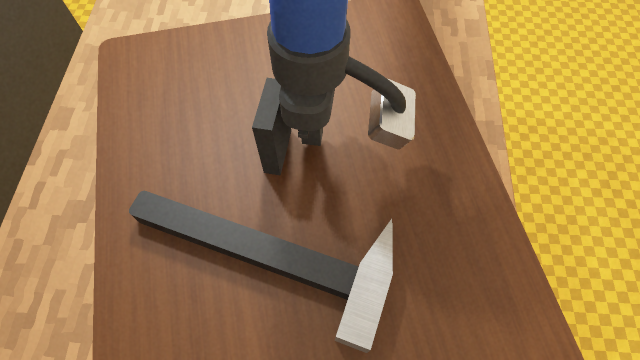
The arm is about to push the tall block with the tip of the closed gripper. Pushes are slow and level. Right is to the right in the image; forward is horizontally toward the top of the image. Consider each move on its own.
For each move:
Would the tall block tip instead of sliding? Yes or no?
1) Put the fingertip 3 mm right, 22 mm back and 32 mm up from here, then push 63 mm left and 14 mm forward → Yes
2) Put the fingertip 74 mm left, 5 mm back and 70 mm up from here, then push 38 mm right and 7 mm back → Yes
